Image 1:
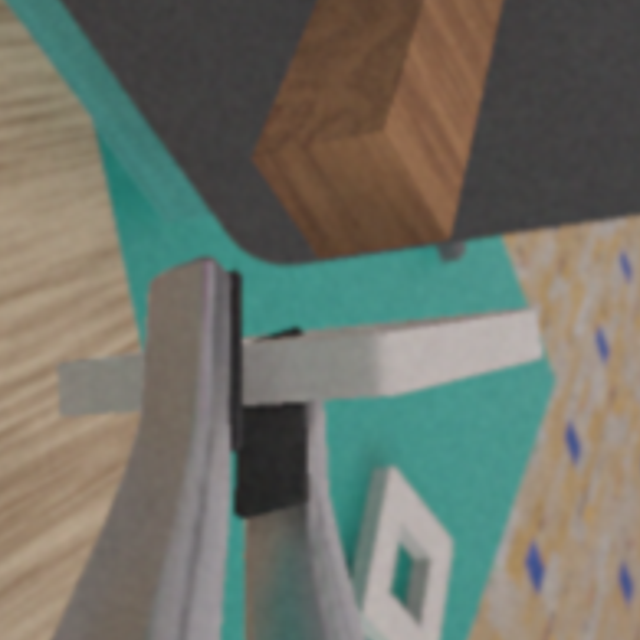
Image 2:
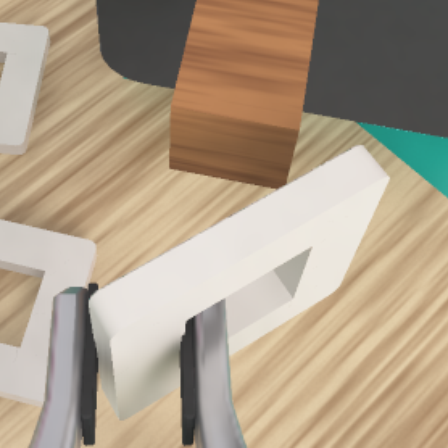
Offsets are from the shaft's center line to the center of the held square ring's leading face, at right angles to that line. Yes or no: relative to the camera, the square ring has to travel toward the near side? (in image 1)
Yes
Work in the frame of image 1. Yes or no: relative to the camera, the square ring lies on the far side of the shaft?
Yes
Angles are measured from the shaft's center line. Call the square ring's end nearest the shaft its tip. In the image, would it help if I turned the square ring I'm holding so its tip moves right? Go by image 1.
Yes
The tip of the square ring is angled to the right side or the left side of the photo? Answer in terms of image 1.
It is angled to the left side.
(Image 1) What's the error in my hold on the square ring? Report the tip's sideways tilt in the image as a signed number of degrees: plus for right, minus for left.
-25°
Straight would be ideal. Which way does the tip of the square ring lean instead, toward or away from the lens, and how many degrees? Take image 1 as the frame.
Toward the lens, 36°
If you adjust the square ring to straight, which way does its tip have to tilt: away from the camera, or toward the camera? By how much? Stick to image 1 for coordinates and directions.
Away from the camera, 36 degrees
